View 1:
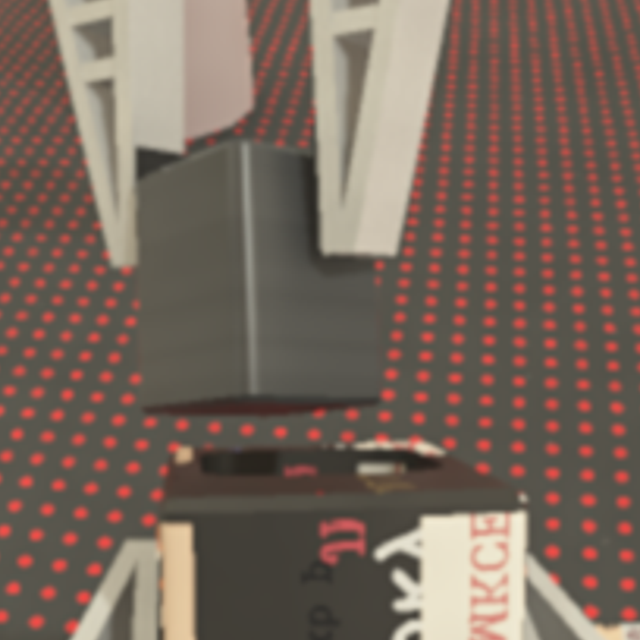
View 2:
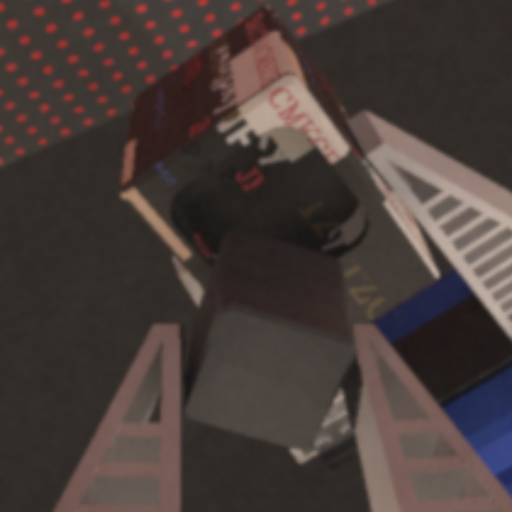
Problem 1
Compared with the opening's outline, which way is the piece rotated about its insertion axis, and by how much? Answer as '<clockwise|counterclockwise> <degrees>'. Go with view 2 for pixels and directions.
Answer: counterclockwise 36

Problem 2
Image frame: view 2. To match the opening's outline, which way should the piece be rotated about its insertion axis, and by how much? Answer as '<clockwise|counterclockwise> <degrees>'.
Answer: clockwise 36

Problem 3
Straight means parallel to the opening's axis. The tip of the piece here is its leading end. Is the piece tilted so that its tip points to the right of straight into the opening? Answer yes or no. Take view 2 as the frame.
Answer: yes

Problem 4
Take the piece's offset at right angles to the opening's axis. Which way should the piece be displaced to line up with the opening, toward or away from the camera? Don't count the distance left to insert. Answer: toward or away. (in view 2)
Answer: toward

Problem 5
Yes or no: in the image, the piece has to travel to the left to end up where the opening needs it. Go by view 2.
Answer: No

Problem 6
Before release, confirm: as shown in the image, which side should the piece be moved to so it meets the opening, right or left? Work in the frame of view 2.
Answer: Right

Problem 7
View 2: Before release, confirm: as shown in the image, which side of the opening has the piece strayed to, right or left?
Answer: Left

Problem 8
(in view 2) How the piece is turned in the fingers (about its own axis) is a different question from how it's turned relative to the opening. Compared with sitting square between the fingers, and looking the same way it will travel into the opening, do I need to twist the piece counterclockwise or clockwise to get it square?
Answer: counterclockwise

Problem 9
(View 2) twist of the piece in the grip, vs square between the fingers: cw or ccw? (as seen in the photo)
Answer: cw

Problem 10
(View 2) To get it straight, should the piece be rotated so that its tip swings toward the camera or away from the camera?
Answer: Toward the camera
